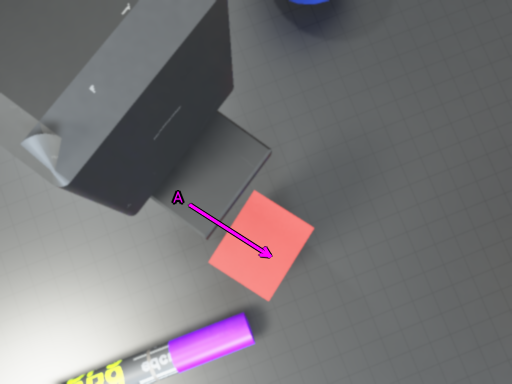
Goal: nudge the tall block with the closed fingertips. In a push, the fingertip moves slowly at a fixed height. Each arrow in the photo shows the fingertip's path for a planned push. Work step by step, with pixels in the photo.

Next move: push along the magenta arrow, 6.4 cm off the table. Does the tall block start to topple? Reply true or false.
Center of mass: [260, 245]
Path: [190, 205] to [269, 255]
The push is 6.4 cm up, and the edge of the base is 1.3 cm past the center of mass.
Tipping takes table friction over about 0.2, and most tables have more.
Answer: true
